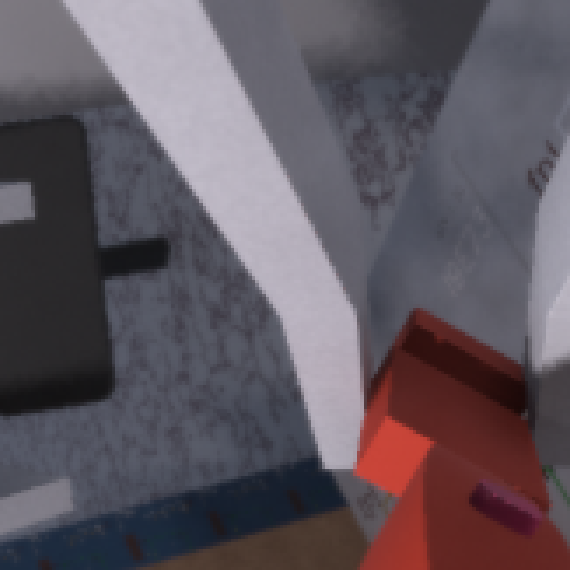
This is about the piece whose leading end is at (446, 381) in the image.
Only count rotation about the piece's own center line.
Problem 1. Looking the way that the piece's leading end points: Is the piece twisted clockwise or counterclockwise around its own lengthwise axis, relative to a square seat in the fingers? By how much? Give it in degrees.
30 degrees clockwise
